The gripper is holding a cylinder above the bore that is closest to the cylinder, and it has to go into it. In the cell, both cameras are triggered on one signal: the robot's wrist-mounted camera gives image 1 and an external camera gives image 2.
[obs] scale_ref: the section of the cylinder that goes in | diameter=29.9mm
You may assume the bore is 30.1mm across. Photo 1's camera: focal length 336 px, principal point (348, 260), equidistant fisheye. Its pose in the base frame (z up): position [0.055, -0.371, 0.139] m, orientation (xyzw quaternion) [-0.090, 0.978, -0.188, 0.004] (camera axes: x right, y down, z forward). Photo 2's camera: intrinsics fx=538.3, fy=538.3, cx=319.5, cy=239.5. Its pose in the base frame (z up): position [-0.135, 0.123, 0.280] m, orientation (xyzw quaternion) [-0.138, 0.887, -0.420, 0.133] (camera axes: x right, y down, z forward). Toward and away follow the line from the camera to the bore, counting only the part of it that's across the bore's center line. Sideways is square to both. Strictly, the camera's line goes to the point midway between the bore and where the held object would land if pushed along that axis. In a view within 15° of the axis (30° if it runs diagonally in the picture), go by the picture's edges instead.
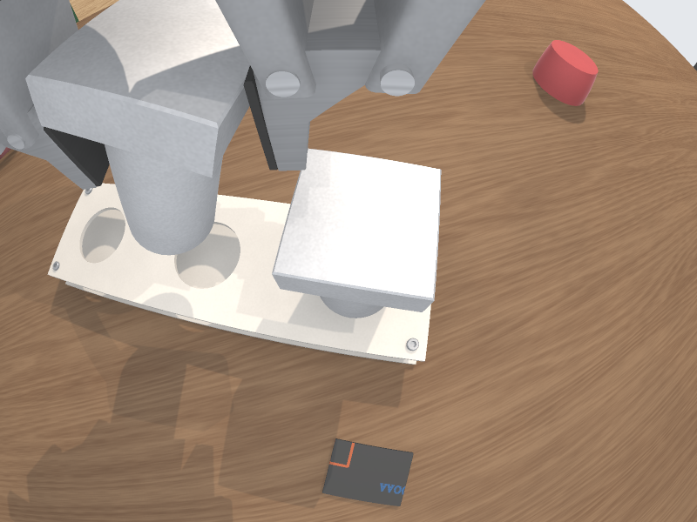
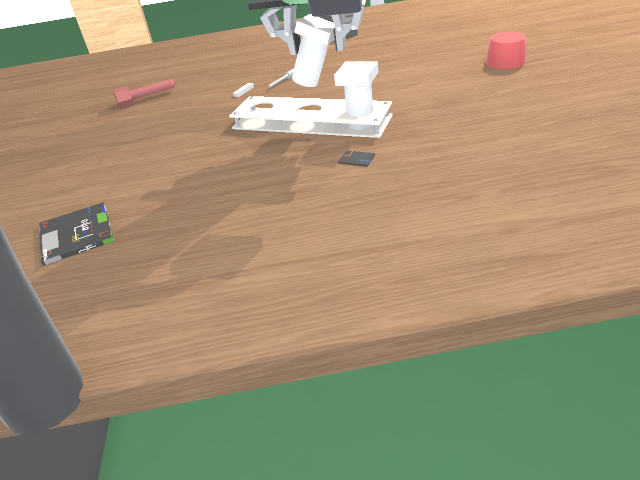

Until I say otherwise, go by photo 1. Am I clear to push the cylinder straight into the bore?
Not yet. Tilt the cylinder's top 16° toward the bottom of the picture and 15° to the far side, pivoting on its tip. Then push it straight in.
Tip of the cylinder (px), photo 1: (171, 213)
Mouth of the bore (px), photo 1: (206, 253)
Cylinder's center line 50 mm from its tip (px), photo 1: (165, 94)
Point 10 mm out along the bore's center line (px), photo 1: (197, 243)
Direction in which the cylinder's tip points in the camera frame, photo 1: [-0.39, 0.38, 0.84]
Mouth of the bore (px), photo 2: (308, 108)
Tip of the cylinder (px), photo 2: (304, 80)
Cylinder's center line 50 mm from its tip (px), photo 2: (315, 37)
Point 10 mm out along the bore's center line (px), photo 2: (307, 100)
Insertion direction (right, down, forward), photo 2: [0.12, 0.78, 0.61]
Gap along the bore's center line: 34 mm
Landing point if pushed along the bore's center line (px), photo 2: (308, 108)
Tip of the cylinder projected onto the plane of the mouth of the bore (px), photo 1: (206, 253)
